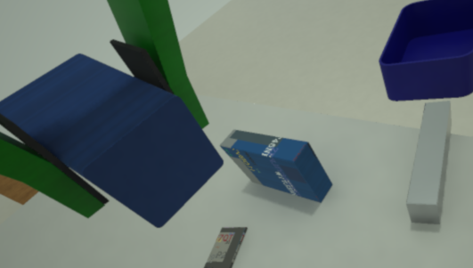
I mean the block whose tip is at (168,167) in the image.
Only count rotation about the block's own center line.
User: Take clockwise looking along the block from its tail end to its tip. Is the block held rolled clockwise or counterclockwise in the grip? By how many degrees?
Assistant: clockwise, 4°
